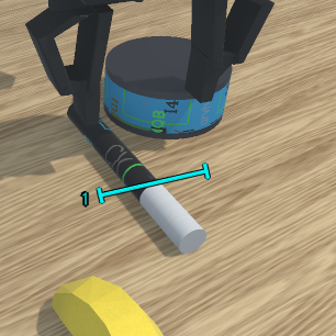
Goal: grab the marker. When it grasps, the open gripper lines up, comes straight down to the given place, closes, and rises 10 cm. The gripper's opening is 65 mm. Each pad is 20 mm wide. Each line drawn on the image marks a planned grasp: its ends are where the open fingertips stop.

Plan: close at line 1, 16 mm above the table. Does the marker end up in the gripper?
No.
